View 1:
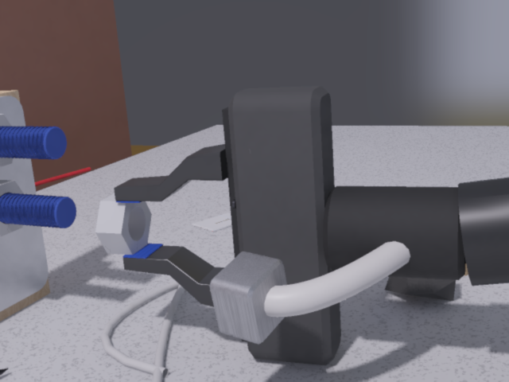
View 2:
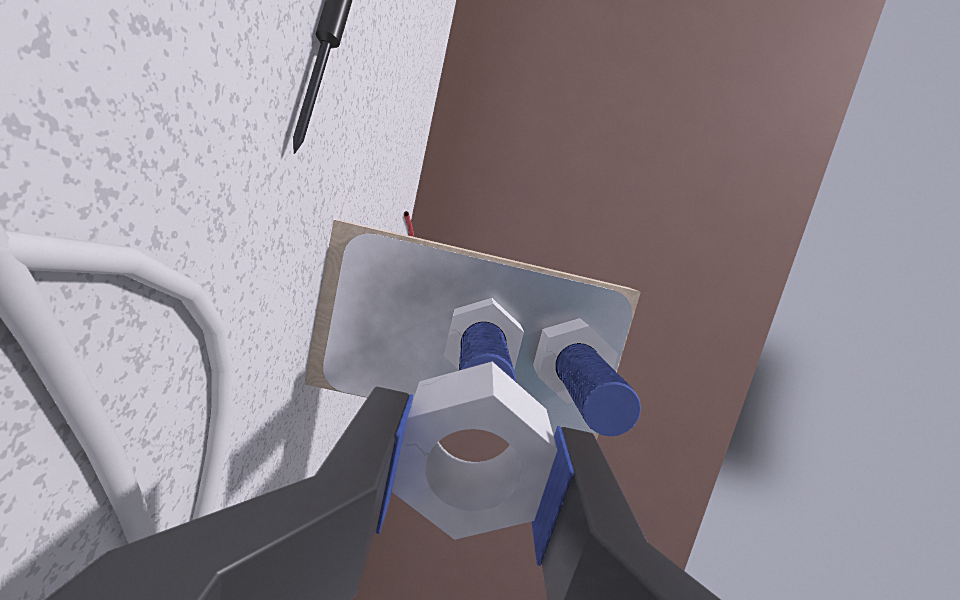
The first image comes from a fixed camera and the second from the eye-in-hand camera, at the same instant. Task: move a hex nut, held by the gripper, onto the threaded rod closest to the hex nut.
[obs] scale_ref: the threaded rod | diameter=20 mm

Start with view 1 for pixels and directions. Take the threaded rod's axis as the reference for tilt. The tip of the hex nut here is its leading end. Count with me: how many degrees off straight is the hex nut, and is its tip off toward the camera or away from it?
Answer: 6 degrees, toward the camera.
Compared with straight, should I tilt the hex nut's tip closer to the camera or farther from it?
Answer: Farther from the camera.
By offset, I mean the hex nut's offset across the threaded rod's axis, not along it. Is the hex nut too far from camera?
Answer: Yes
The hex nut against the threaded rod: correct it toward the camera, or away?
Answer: toward the camera
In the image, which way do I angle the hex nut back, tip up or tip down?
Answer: Tip up
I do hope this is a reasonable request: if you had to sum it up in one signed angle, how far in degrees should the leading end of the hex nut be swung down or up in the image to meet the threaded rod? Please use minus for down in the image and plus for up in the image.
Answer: +2°
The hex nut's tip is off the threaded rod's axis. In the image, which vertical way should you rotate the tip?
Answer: Up
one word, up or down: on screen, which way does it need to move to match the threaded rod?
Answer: up
